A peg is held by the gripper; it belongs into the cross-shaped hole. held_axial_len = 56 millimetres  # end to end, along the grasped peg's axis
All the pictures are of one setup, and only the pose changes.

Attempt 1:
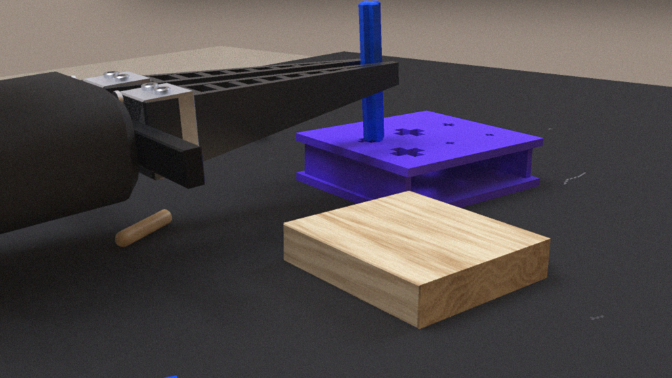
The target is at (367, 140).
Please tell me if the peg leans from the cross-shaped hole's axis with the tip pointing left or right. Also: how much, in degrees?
right, 3°
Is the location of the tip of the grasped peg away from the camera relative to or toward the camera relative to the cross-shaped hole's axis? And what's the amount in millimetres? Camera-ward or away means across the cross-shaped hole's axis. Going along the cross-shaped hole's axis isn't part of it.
toward, 1 mm
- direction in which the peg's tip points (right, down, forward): [0.05, 0.93, 0.37]

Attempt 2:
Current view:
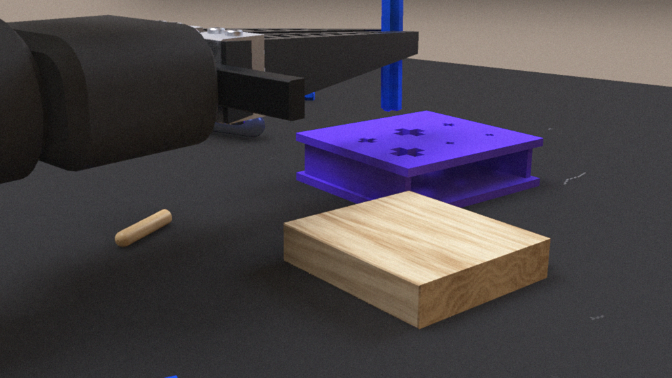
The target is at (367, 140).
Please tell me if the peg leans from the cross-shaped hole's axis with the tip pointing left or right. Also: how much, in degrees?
right, 1°
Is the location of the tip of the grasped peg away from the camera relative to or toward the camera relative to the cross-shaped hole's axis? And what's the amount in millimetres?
away, 7 mm
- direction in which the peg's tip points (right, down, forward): [0.01, 0.94, 0.33]

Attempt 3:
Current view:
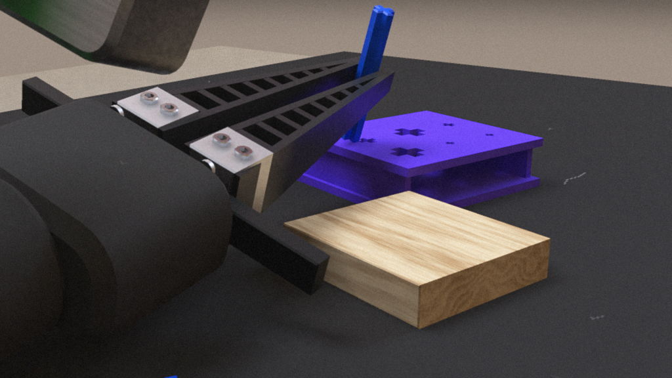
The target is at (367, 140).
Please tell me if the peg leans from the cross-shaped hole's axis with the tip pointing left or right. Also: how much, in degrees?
left, 13°
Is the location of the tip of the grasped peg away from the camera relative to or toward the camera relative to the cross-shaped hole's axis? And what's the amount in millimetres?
toward, 5 mm
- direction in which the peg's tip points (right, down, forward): [-0.22, 0.82, 0.54]

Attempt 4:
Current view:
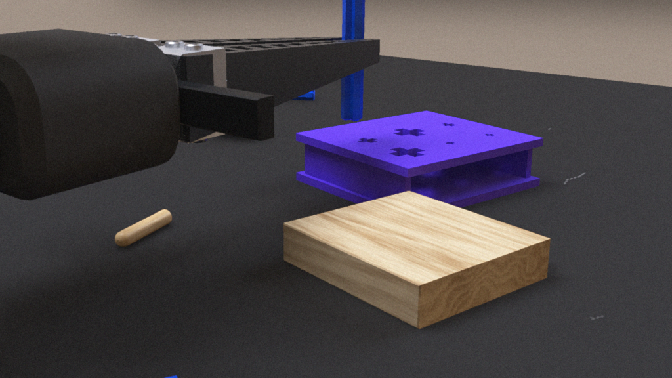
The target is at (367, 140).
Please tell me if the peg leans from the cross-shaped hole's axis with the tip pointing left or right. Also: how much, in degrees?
0°
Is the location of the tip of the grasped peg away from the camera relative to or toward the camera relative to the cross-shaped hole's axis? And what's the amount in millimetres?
toward, 5 mm
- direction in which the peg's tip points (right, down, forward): [-0.01, 0.95, 0.30]

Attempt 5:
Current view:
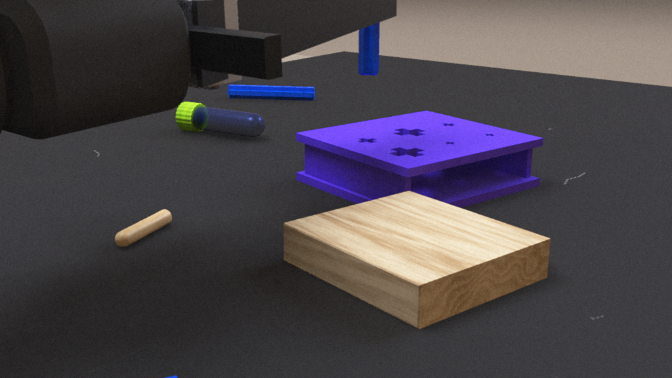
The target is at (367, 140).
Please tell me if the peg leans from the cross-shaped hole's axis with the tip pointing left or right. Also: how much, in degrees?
0°
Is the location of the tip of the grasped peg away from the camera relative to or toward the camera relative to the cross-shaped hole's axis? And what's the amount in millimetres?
0 mm
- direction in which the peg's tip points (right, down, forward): [-0.01, 0.95, 0.30]

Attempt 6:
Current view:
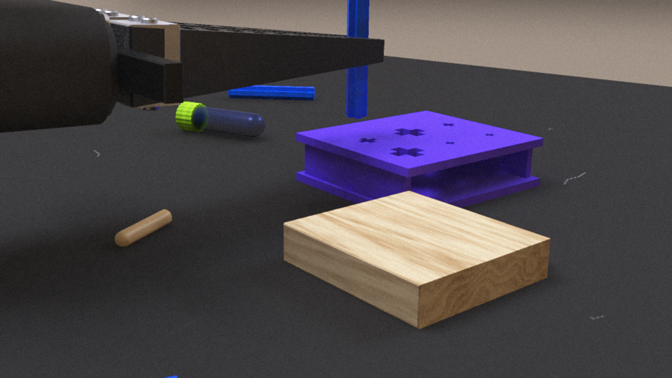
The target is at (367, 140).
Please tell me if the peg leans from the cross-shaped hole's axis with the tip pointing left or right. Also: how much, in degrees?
0°
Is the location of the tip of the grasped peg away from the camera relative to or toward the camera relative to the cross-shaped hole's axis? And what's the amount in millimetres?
away, 5 mm
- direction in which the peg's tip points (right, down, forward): [-0.01, 0.93, 0.36]

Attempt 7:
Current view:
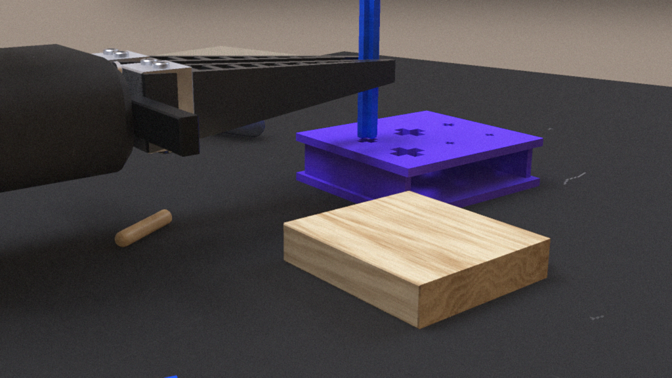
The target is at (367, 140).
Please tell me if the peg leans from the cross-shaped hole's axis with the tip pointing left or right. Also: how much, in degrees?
0°
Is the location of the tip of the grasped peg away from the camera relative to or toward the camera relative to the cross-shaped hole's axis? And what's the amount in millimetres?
0 mm
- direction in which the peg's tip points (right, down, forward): [-0.01, 0.95, 0.30]

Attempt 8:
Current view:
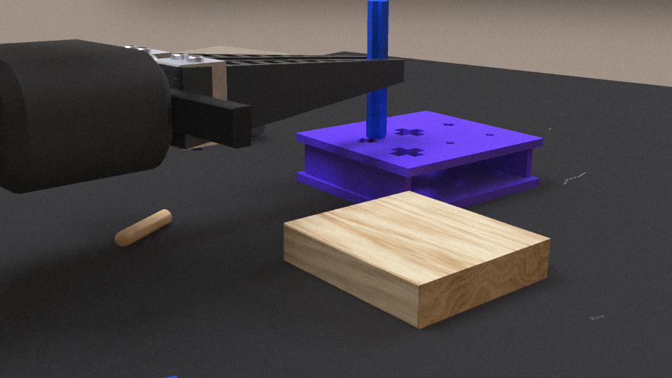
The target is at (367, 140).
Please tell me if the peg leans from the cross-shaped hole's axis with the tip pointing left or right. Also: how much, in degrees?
right, 1°
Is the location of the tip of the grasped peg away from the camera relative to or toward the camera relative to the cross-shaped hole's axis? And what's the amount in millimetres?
away, 1 mm
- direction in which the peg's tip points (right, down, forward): [0.00, 0.94, 0.34]
